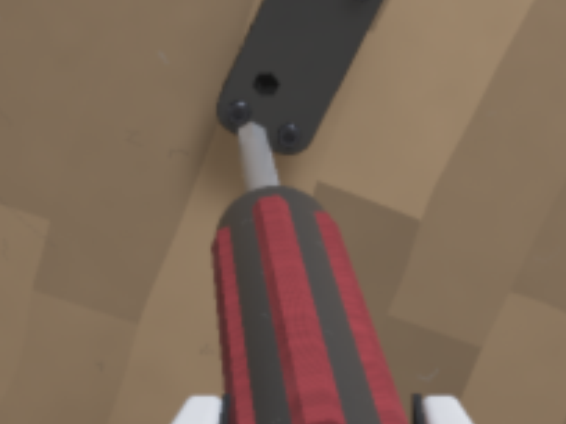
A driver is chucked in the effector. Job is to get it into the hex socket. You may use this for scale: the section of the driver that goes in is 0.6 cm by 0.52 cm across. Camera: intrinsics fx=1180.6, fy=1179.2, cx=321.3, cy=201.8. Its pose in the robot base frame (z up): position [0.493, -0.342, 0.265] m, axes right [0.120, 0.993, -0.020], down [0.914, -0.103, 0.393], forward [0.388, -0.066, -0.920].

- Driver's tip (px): [251, 135]
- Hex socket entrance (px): [266, 84]
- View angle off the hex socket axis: 18°
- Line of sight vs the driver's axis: 18°
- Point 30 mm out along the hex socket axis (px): [256, 129]
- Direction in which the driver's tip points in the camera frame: [-0.12, -0.36, 0.92]
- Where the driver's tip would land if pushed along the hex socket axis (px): [262, 82]
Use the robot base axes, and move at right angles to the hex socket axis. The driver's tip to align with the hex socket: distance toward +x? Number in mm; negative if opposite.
+0.5
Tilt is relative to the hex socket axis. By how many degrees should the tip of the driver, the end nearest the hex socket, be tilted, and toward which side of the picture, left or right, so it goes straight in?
8° to the right
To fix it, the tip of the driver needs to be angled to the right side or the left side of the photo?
It needs to be angled to the right side.
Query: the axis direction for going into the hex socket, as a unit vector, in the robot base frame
[0.00, 0.00, -1.00]
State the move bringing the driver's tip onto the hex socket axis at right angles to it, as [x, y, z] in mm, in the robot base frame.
[0.5, 0.7, 0.0]
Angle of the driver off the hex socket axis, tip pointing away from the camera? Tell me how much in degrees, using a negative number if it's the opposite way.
+3
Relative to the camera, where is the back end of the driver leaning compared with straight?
Toward the camera
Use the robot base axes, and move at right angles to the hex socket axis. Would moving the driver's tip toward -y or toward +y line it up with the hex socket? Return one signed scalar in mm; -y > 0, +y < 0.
-0.7
